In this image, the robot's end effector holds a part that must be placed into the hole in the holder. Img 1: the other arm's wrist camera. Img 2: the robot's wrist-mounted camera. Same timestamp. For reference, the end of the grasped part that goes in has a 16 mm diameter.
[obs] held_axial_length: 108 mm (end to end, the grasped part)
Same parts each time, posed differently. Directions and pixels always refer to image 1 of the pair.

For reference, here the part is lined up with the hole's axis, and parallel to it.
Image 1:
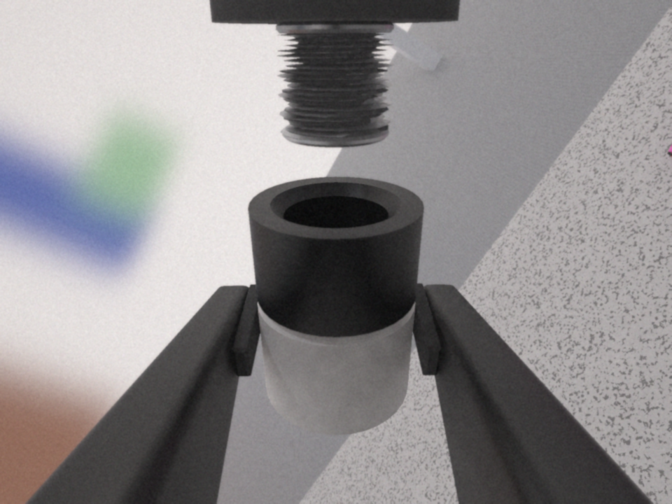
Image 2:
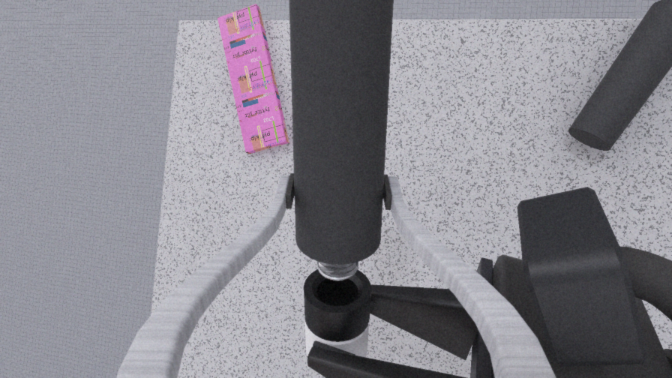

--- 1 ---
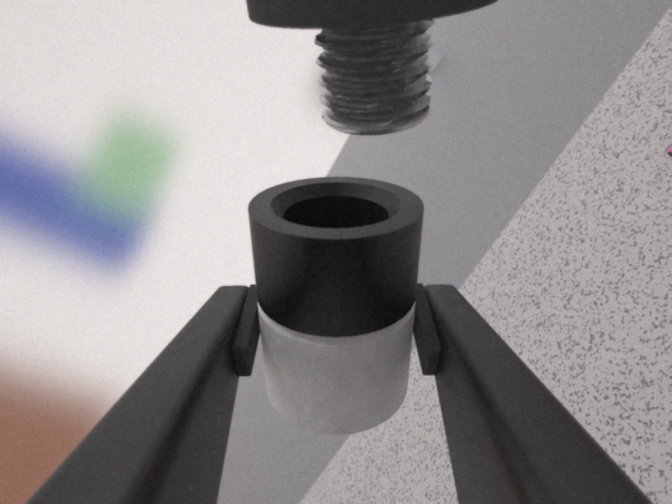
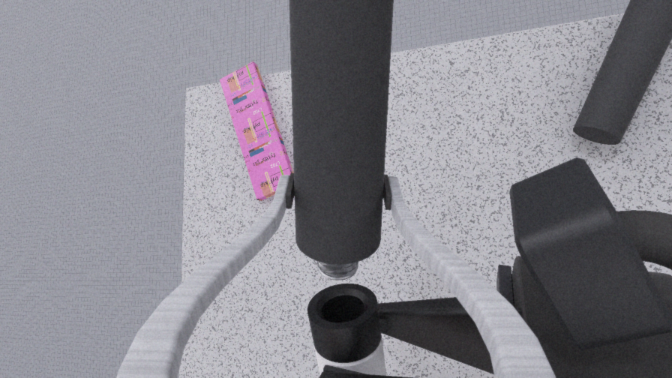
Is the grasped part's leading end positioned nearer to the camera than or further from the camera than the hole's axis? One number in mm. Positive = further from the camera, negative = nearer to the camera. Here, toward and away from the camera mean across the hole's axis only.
+2.2
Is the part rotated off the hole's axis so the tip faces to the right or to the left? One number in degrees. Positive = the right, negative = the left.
+4
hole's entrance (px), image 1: (335, 202)
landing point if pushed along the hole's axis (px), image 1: (372, 197)
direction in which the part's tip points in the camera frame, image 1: [0.09, 0.79, 0.60]

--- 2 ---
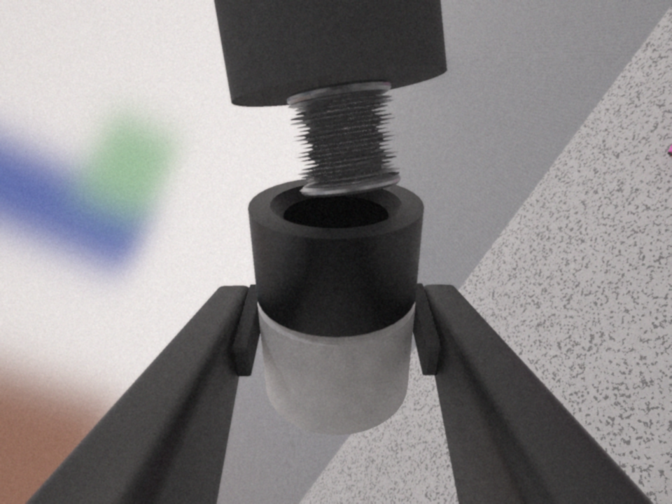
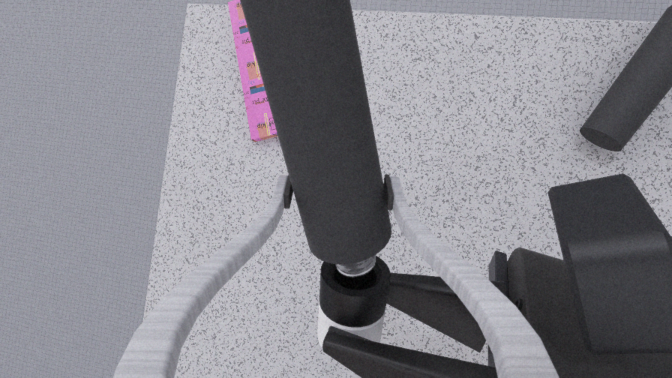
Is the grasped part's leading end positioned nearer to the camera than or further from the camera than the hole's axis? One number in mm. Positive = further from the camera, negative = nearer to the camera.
+0.7
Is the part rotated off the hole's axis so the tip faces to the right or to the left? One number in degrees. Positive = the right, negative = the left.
+8
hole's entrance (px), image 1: (335, 202)
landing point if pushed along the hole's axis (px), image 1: (351, 200)
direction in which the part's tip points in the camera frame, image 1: [0.14, 0.96, 0.24]

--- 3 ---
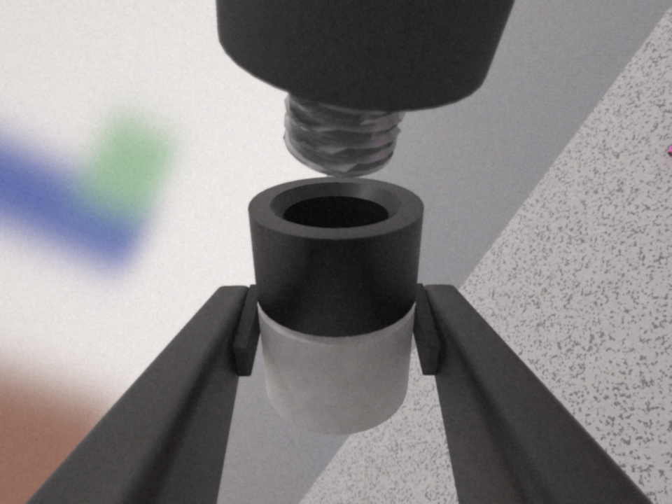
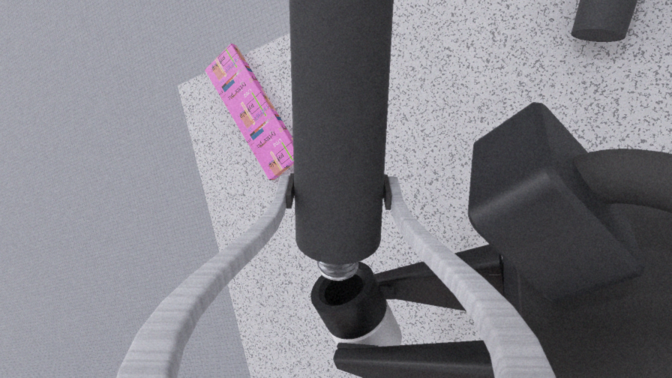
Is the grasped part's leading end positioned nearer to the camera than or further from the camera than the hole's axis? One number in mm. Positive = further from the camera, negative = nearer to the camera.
-2.1
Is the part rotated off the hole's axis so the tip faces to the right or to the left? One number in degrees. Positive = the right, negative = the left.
-7
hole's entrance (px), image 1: (335, 202)
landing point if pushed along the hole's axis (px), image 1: (339, 207)
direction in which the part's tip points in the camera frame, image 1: [-0.12, 0.66, 0.74]

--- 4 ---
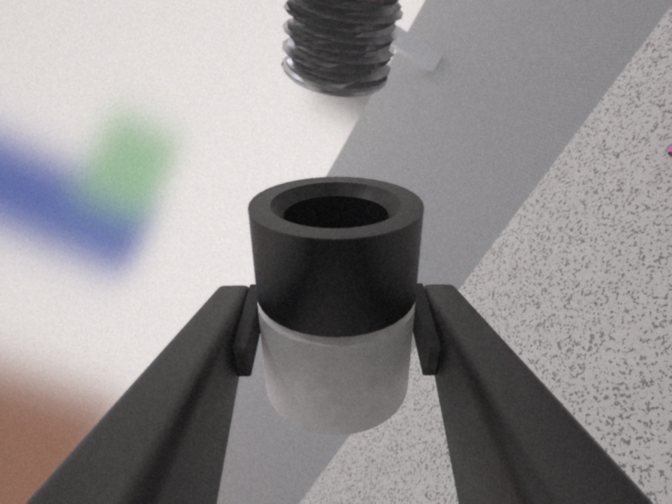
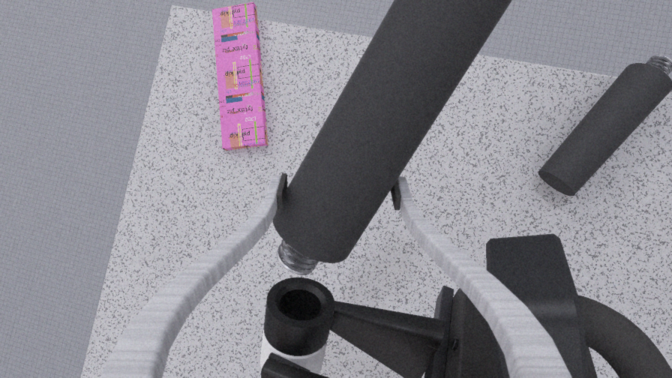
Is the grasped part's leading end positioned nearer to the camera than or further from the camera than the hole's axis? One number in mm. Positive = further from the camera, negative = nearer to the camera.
+5.0
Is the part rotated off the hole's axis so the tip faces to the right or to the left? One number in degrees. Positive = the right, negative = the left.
-8
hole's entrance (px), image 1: (335, 202)
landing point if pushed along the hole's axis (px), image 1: (335, 191)
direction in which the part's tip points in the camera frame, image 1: [-0.13, 0.71, 0.69]

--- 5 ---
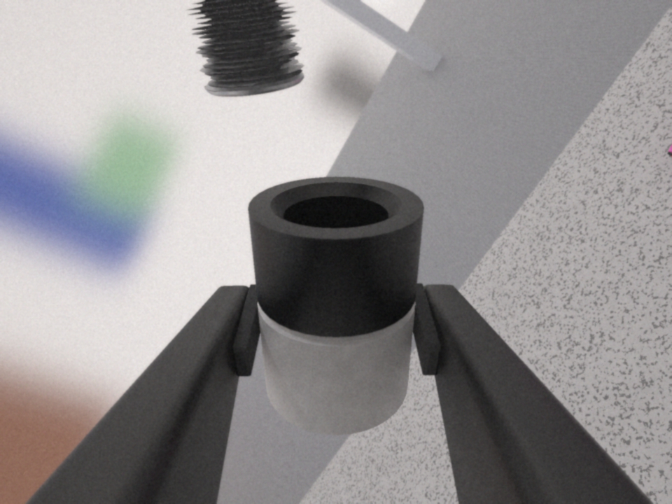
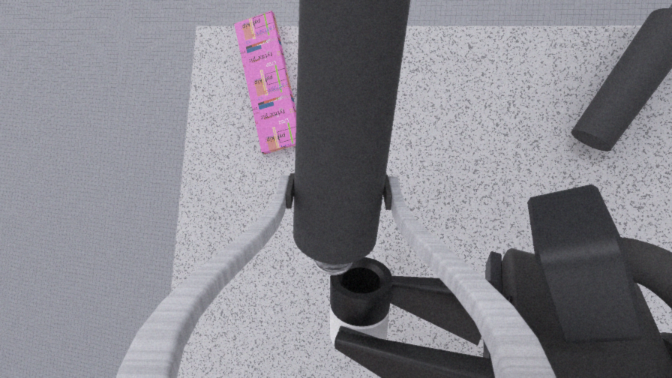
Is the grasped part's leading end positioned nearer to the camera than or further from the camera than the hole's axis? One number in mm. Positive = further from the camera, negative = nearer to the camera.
+9.9
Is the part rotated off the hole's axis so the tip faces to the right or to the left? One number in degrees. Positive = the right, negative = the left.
+6
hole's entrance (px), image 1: (335, 202)
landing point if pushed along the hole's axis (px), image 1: (264, 184)
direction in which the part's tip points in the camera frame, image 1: [0.10, 0.85, 0.52]
